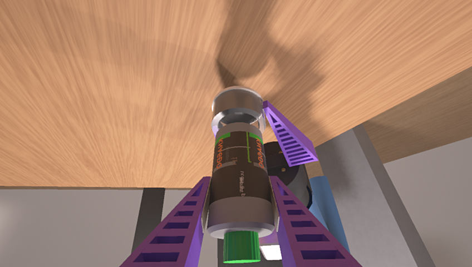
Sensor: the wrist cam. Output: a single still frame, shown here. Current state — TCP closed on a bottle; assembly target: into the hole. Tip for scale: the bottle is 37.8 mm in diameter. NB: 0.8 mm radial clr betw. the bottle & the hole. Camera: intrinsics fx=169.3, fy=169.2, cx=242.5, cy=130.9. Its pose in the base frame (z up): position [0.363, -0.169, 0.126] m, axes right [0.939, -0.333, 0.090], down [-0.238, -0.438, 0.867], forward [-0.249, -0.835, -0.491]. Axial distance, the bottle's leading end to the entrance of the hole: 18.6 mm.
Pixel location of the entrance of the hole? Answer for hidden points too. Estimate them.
(238, 127)

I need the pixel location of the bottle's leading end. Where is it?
(238, 136)

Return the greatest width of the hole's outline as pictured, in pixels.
42

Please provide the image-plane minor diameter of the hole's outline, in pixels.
27

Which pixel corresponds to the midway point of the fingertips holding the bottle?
(240, 182)

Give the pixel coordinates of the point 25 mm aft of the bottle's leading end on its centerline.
(239, 163)

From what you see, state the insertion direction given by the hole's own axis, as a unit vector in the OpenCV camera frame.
[-0.03, -0.78, 0.62]

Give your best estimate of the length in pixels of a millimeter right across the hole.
1.1

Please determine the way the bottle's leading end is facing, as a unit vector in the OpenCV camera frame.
[-0.03, -0.76, 0.65]

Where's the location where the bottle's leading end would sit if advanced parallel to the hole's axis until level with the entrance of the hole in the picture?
(238, 119)

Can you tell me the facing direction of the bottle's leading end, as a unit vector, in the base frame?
[-0.01, -0.20, -0.98]

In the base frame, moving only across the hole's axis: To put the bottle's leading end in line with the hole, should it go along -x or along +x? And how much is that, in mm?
3.7 mm -x

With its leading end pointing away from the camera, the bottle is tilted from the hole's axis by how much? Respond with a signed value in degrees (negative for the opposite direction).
2

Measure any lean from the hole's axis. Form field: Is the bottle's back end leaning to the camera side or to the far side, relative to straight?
The back end leans 2° to the camera side.

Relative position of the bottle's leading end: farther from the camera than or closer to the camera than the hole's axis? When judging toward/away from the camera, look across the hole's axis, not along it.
closer

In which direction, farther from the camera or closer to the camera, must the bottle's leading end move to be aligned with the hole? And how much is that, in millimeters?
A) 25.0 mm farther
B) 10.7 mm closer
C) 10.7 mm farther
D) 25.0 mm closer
C

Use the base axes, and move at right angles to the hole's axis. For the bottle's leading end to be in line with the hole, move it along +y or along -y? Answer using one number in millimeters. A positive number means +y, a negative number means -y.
-9.8

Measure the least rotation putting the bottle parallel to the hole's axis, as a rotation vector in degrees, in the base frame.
[2, -1, 0]

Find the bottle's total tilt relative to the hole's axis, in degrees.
2
